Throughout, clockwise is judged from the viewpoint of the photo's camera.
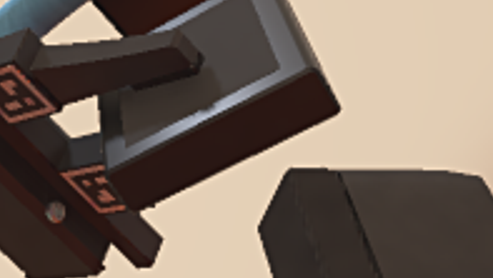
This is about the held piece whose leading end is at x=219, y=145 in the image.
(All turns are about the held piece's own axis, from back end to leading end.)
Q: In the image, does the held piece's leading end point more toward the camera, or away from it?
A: toward
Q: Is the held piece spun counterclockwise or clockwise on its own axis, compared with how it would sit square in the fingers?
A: clockwise
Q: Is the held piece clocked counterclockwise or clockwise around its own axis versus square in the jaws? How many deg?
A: 7.1° clockwise
